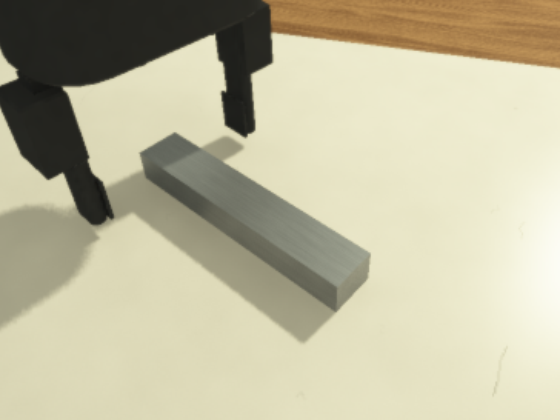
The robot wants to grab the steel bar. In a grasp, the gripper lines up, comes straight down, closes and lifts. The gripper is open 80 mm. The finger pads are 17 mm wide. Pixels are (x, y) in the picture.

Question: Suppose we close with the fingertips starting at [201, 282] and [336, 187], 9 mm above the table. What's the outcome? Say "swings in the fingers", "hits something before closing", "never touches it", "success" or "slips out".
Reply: success
